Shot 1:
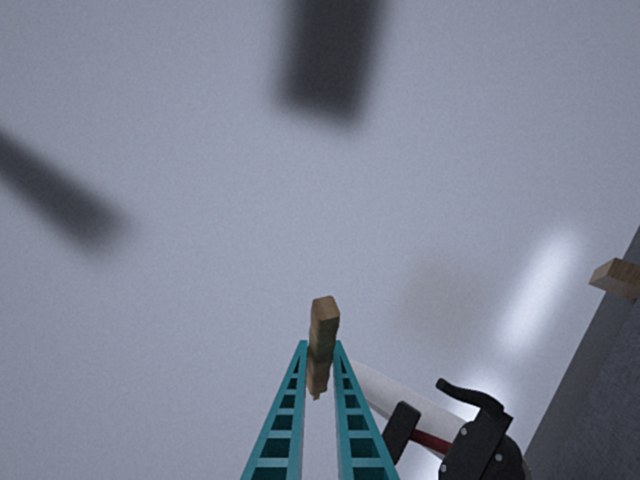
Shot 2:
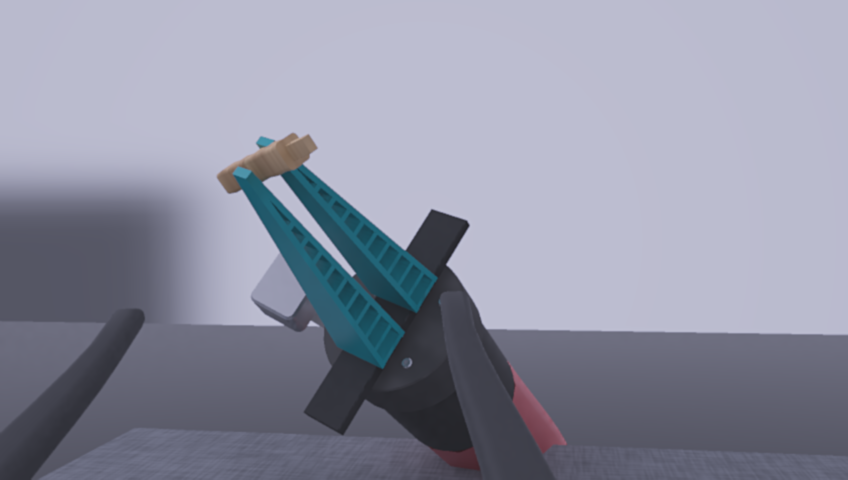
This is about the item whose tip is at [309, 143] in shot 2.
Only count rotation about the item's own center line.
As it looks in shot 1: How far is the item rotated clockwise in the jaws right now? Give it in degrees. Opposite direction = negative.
-18
